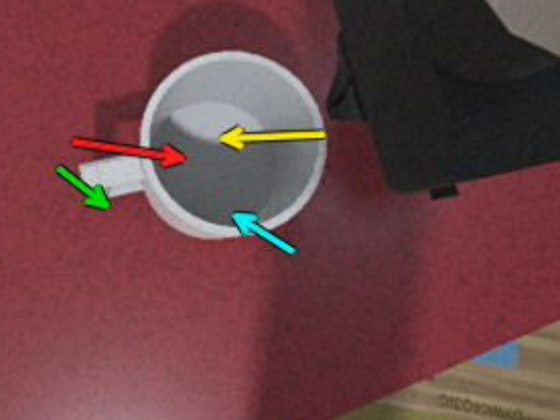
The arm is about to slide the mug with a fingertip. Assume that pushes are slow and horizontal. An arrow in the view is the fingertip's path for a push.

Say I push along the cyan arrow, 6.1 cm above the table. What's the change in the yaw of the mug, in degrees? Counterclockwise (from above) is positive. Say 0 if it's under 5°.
-16
